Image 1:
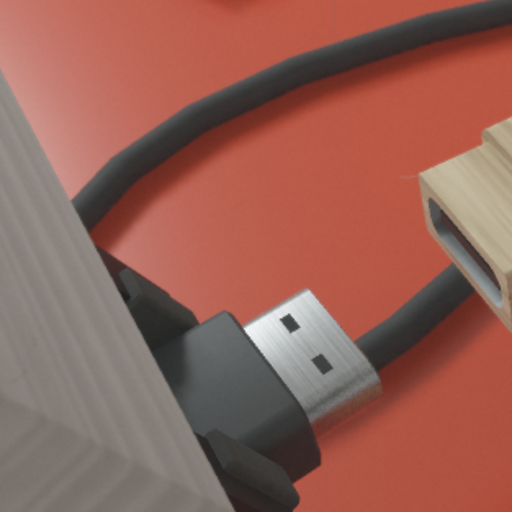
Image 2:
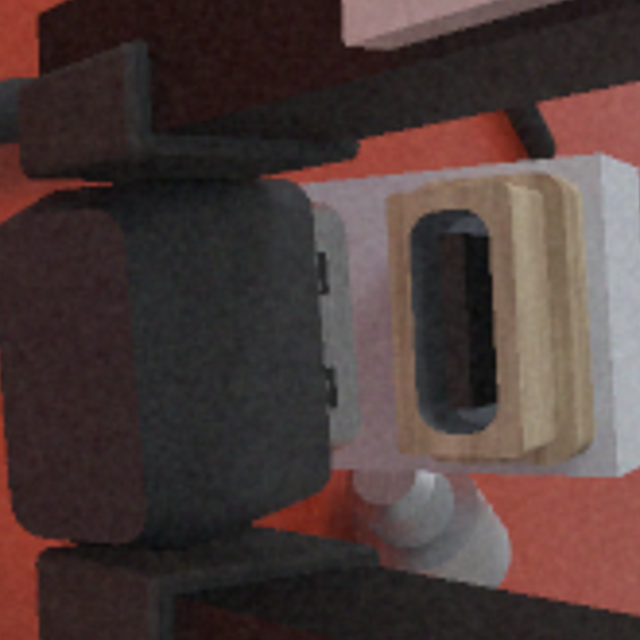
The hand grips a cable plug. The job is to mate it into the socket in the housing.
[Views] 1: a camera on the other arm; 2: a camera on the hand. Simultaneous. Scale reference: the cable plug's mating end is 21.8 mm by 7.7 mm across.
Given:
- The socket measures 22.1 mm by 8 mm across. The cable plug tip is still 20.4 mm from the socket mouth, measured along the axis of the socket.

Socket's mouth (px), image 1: x=464, y=251
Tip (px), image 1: x=344, y=340
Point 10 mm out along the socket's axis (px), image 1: x=403, y=281
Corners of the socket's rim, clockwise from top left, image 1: x=425, y=190, x=499, y=277, x=504, y=316, x=432, y=228
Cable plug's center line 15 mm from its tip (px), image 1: x=251, y=398
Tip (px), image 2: x=313, y=326
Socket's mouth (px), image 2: x=452, y=321
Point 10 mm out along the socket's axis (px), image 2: x=418, y=323
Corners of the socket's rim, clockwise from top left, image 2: x=407, y=213, x=488, y=206, x=500, y=434, x=418, y=433
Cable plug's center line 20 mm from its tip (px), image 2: x=196, y=350
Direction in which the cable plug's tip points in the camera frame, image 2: [0.61, -0.07, 0.79]
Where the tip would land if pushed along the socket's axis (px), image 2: x=394, y=322
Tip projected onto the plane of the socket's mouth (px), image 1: x=467, y=278
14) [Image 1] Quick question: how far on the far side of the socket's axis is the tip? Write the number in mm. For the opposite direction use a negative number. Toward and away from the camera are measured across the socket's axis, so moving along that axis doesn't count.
4
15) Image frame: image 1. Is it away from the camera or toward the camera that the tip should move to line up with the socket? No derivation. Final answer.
Toward
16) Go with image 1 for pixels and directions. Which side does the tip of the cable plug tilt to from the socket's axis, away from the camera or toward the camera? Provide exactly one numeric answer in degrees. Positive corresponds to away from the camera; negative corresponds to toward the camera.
0
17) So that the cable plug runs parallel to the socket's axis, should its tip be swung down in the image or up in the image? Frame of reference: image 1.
Down
